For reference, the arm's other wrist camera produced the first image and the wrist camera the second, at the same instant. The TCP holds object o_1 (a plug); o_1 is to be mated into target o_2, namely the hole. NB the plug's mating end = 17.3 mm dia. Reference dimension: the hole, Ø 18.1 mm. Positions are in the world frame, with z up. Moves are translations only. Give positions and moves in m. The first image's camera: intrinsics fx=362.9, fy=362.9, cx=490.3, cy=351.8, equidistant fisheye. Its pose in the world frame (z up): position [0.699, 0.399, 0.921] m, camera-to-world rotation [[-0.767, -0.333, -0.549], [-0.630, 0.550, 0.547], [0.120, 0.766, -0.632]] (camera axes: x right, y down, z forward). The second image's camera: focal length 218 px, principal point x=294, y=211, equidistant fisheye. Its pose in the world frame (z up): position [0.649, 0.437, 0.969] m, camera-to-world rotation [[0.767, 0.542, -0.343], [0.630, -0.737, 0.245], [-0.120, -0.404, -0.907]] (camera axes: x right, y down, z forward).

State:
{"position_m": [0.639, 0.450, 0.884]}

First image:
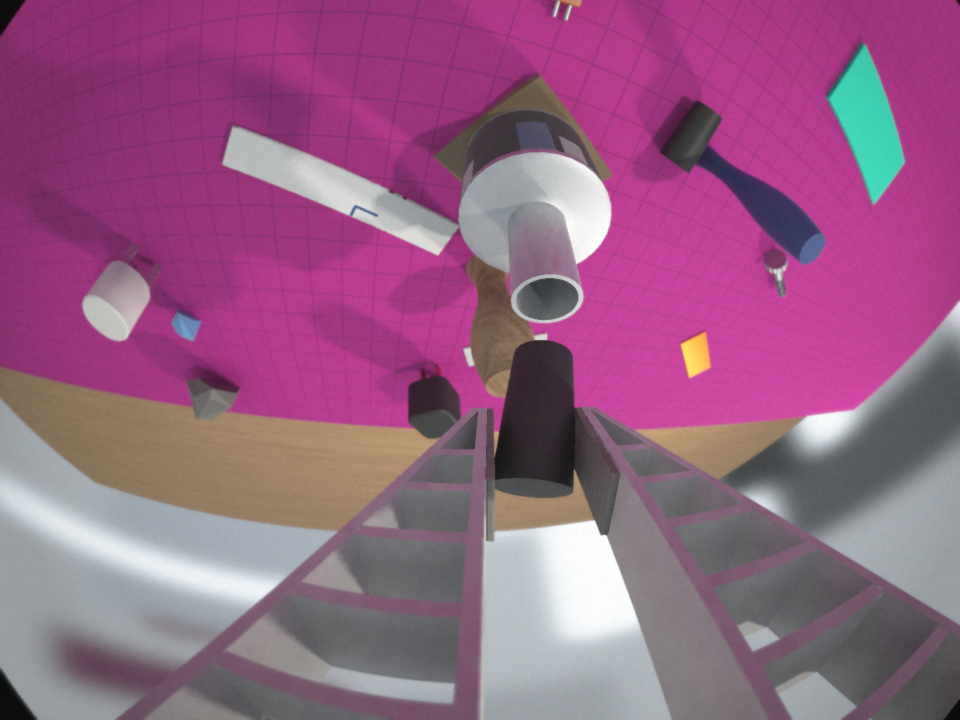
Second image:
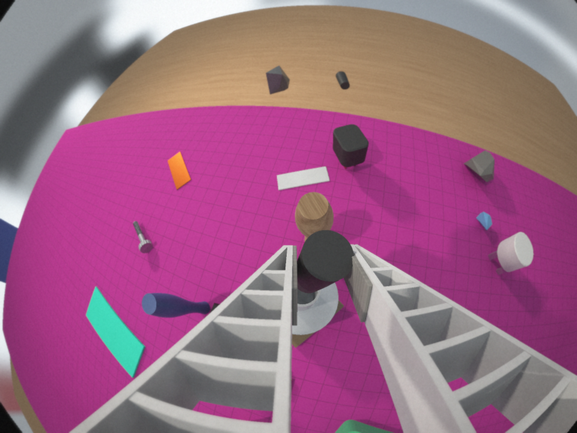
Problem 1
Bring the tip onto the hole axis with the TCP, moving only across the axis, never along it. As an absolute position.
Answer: [0.639, 0.447, 0.885]
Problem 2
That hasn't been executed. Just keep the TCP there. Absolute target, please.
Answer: [0.639, 0.450, 0.884]
